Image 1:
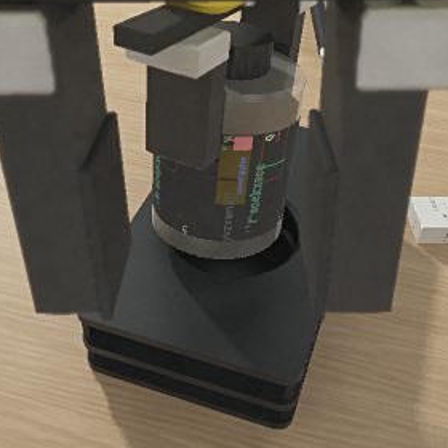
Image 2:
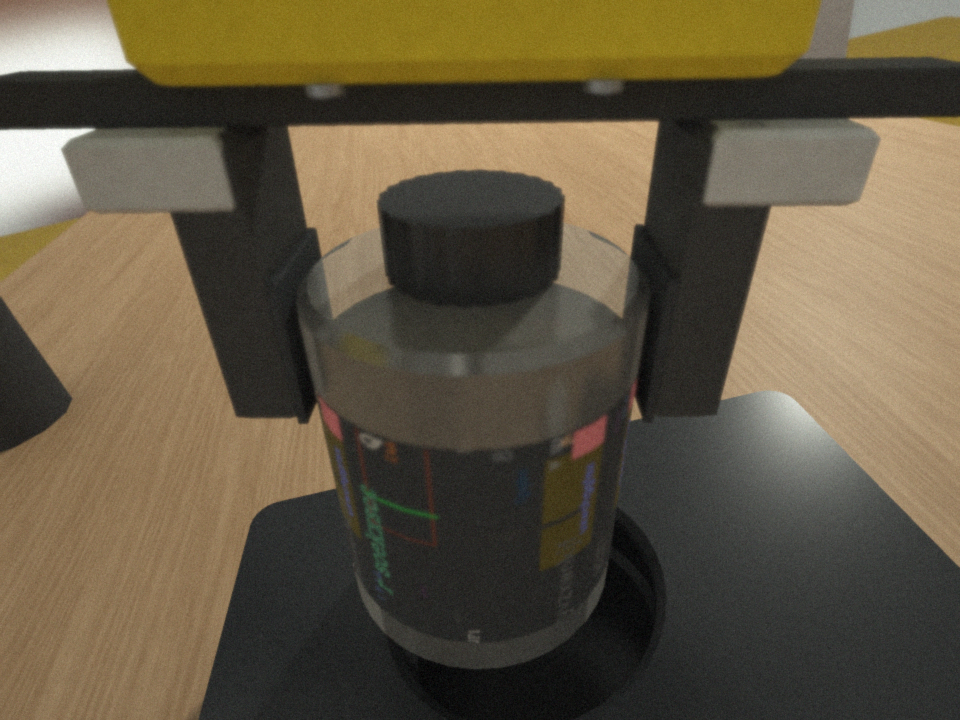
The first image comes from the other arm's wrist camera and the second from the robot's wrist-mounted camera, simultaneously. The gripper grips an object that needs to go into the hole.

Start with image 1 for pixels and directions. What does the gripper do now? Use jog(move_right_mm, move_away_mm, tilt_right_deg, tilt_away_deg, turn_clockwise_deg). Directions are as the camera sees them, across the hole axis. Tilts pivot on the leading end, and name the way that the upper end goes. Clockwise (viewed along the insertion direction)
jog(8.3, 5.1, -3, -9, 0)
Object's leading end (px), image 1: (216, 222)
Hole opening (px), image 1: (234, 225)
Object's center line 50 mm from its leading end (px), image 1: (226, 119)
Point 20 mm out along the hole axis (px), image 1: (236, 192)
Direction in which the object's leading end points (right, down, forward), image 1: [-0.09, 0.79, 0.61]
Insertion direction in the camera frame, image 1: [-0.03, 0.69, 0.72]
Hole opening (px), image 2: (520, 583)
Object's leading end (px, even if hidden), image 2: (481, 551)
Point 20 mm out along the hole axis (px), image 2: (507, 527)
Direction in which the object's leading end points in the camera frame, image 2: [0.02, 0.83, 0.55]
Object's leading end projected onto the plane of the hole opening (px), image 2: (486, 568)
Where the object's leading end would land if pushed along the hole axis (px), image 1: (215, 232)
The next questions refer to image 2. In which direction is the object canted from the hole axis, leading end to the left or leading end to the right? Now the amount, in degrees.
Left, 9 degrees
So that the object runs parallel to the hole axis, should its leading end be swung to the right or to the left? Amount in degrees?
Right, 9 degrees
